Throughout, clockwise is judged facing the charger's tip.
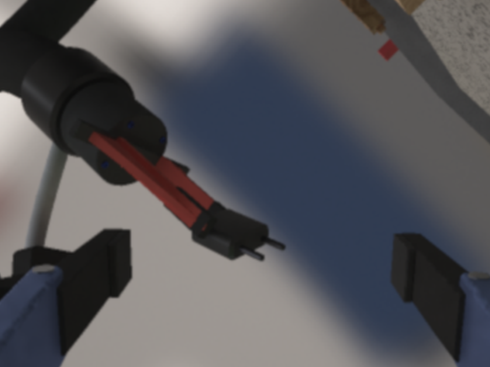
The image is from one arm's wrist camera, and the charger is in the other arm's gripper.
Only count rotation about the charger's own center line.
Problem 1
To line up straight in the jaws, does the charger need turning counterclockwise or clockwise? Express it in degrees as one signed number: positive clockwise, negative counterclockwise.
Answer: +29
